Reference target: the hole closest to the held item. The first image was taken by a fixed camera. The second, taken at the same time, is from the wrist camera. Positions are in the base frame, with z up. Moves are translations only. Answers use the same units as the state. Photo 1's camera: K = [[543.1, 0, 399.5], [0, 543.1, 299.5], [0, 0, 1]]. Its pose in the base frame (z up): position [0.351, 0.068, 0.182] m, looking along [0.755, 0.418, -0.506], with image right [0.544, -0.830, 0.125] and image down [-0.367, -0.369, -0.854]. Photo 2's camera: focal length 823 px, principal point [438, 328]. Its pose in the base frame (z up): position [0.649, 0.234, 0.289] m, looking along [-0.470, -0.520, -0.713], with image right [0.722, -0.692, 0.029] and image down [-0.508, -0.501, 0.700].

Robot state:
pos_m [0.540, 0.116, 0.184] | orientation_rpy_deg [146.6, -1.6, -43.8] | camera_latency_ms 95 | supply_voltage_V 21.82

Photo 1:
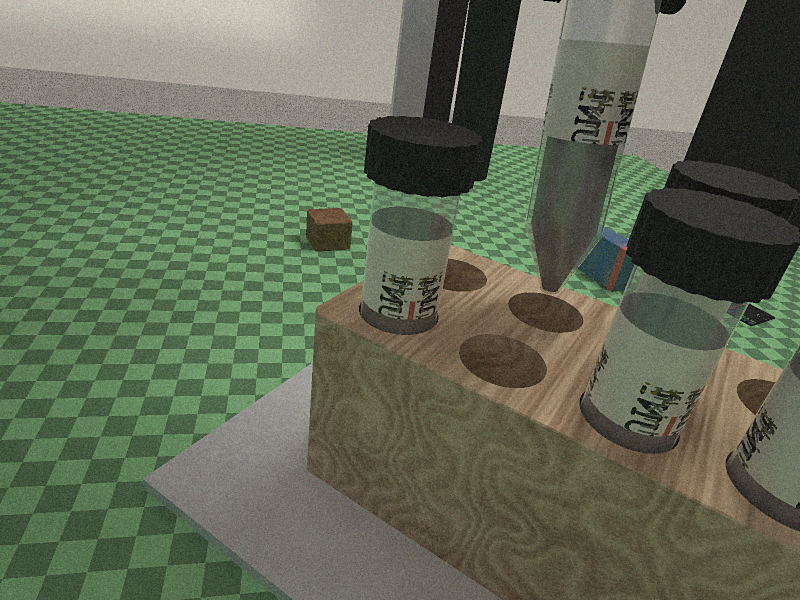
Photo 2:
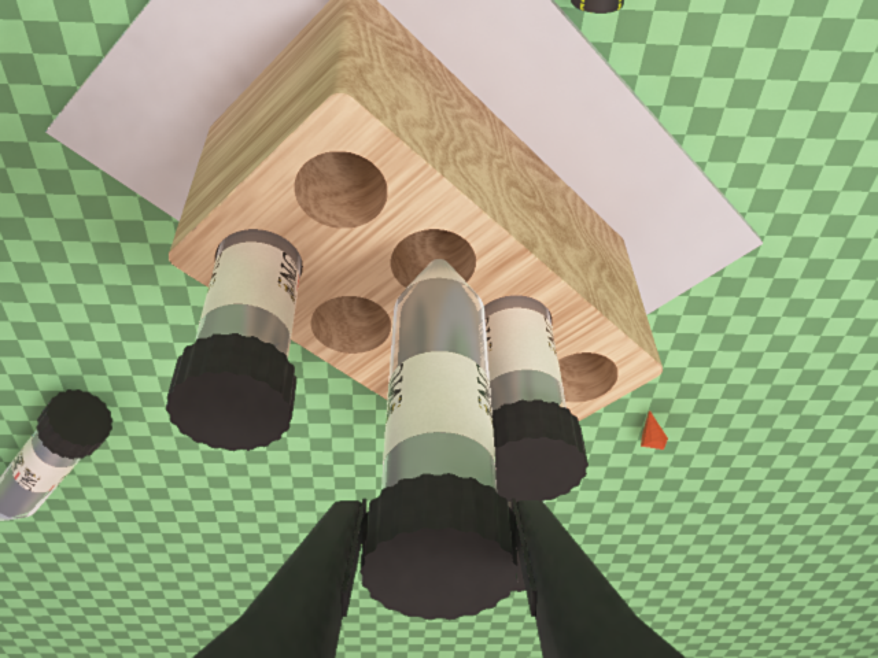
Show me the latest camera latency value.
95 ms
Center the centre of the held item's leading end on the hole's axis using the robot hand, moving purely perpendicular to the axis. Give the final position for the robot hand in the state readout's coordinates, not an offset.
[0.536, 0.114, 0.184]
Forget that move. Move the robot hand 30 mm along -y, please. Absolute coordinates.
[0.540, 0.086, 0.184]
